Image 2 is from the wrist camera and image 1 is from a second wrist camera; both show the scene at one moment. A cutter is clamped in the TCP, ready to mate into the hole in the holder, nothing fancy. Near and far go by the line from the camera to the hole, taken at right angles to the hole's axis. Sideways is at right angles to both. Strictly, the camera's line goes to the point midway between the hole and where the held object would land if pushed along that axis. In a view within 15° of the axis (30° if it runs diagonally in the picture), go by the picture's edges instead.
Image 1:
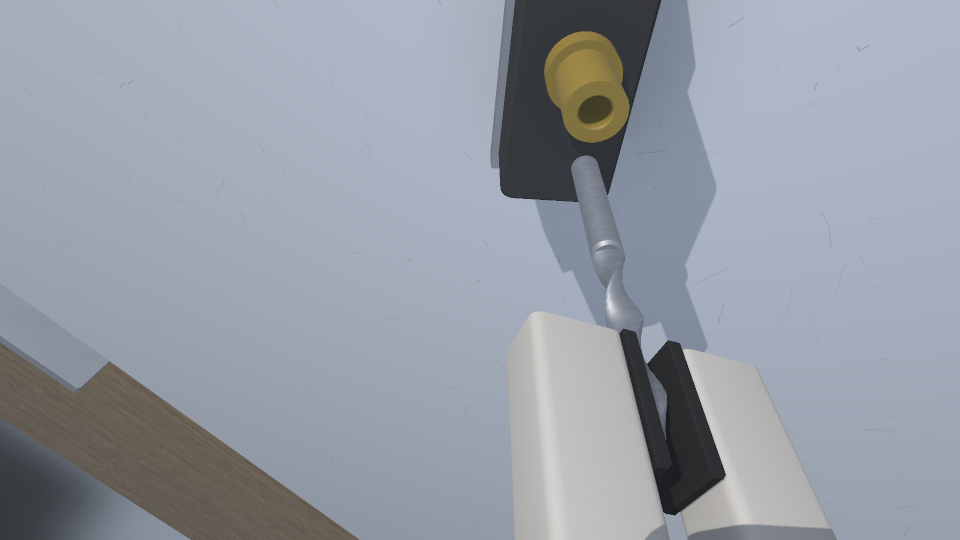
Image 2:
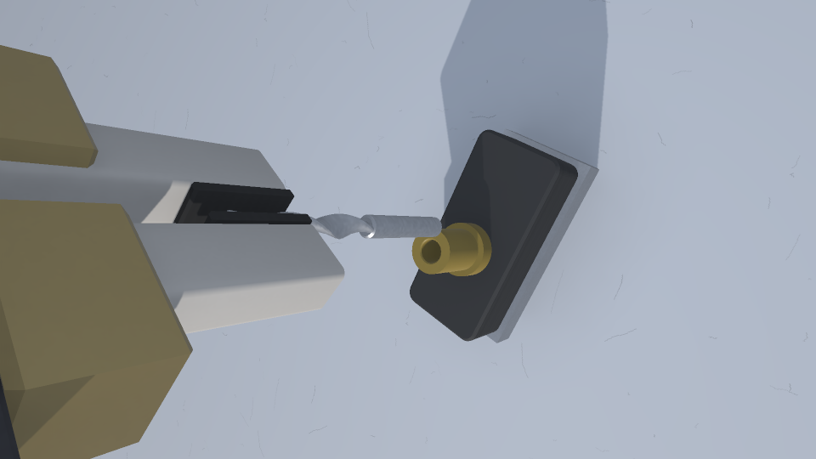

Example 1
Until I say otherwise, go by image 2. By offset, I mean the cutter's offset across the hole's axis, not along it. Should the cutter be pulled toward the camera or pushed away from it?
pushed
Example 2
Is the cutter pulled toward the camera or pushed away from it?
pulled
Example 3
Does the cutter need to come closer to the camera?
No.
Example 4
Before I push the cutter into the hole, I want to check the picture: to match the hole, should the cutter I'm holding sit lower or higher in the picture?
lower
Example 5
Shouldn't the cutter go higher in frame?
No
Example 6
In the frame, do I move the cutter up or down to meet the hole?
down
